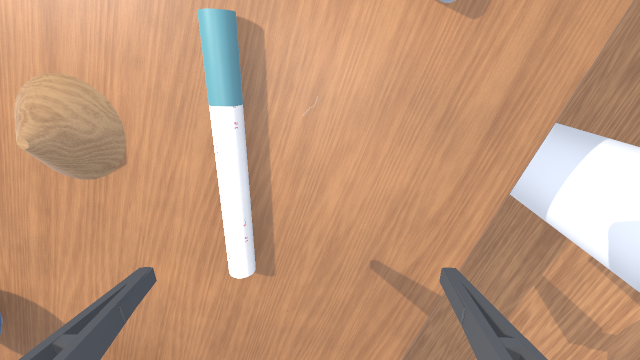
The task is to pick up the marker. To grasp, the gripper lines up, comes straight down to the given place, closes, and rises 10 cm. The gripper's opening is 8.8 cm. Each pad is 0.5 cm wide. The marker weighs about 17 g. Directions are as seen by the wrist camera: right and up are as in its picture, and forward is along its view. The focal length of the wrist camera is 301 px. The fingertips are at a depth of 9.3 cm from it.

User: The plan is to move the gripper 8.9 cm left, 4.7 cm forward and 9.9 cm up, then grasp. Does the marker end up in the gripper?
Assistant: No
